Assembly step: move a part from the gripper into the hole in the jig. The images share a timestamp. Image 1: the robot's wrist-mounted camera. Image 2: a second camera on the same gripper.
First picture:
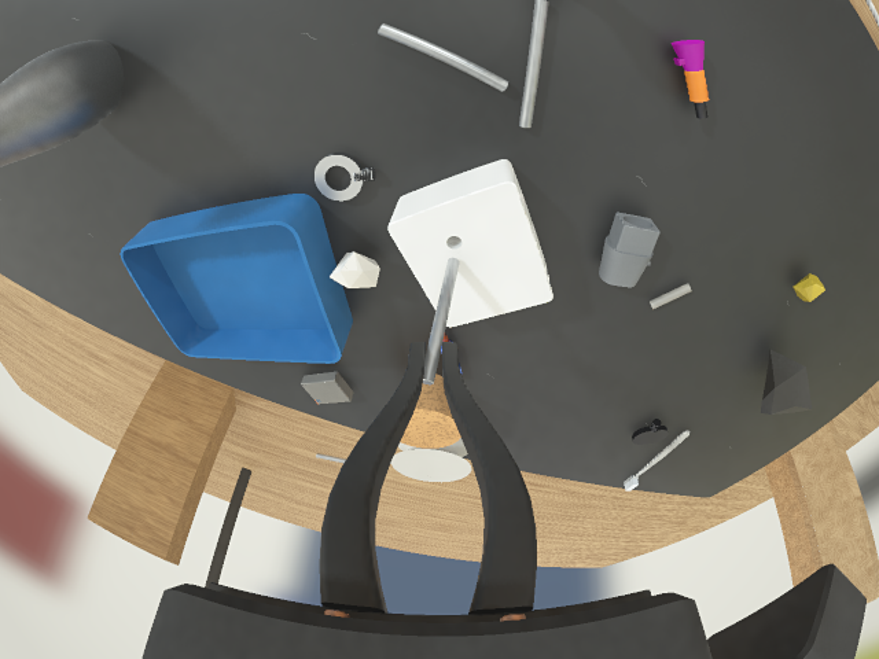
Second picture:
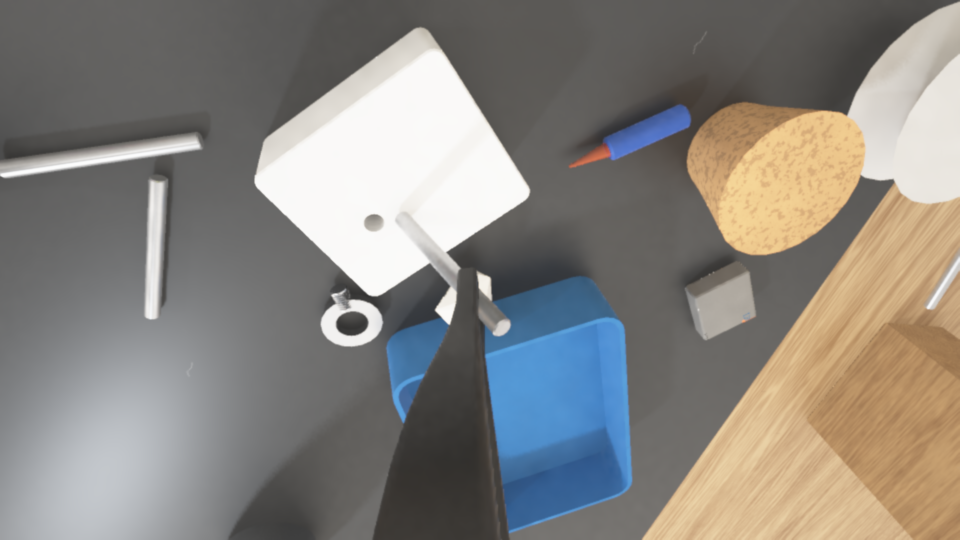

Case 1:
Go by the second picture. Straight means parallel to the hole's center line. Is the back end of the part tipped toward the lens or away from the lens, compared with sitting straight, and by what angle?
Away from the lens, 6°

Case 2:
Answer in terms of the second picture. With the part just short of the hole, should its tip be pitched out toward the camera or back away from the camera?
Back away from the camera

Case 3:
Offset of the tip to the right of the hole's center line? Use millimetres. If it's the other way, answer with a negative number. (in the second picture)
10

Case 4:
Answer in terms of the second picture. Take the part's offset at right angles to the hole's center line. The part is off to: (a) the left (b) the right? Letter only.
b

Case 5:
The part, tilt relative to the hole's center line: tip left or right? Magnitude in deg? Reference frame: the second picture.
Left, 19 deg

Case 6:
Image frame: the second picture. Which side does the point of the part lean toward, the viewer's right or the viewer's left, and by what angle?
The viewer's left, 19°
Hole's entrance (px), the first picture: [454, 242]
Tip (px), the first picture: [453, 260]
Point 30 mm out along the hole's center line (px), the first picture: [450, 279]
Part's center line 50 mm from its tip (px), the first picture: [433, 350]
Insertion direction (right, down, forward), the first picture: [0.08, -0.70, 0.71]
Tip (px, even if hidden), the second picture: [401, 218]
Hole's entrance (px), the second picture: [374, 223]
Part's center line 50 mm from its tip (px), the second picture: [474, 297]
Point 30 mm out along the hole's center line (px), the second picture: [380, 269]
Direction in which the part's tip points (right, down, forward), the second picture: [-0.54, -0.55, 0.64]
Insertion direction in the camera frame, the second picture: [-0.22, -0.56, 0.80]
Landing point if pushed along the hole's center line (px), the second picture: [401, 216]
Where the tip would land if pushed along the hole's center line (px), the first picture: [453, 259]

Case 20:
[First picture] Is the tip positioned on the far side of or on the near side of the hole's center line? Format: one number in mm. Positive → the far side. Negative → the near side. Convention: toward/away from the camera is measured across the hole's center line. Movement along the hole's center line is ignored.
10
